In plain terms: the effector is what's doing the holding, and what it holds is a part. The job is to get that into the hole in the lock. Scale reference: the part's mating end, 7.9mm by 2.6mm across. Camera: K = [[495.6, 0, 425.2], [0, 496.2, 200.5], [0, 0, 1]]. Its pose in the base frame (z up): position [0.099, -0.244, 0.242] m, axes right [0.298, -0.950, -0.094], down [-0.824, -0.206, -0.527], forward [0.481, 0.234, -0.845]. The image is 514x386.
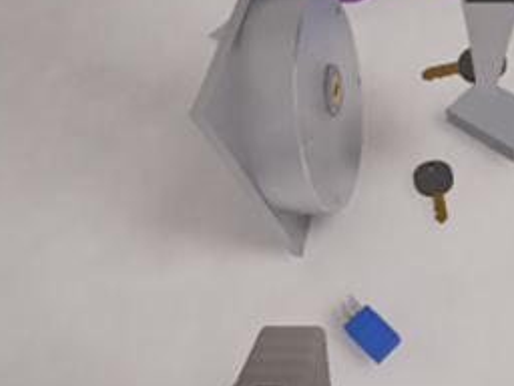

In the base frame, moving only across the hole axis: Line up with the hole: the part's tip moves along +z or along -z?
+z

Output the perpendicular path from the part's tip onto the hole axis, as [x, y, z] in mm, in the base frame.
[-10.9, -2.6, 2.9]

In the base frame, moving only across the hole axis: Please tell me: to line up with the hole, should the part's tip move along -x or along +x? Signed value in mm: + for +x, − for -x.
-10.9

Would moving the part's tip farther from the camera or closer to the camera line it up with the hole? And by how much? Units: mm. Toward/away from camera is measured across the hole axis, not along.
Unclear from this view: probably between 13.0 mm closer and 1.0 mm farther. A closer look or another angle would help.

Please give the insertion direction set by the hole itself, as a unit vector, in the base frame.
[-0.23, 0.97, 0.00]

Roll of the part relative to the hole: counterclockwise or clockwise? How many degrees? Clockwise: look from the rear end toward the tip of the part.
Can't tell exactly from this view: somewhere between 26 degrees clockwise and 32 degrees counterclockwise. I'd look again from closer, or from another side.

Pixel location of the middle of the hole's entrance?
(336, 89)

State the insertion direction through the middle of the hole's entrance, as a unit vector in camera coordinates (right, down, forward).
[-0.99, -0.01, 0.12]

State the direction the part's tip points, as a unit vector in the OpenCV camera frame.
[-0.98, 0.18, 0.12]

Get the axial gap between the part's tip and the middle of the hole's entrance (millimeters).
41.7

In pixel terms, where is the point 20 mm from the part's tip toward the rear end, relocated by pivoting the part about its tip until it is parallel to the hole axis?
(461, 75)

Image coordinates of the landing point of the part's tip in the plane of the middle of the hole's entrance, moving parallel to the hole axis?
(341, 77)
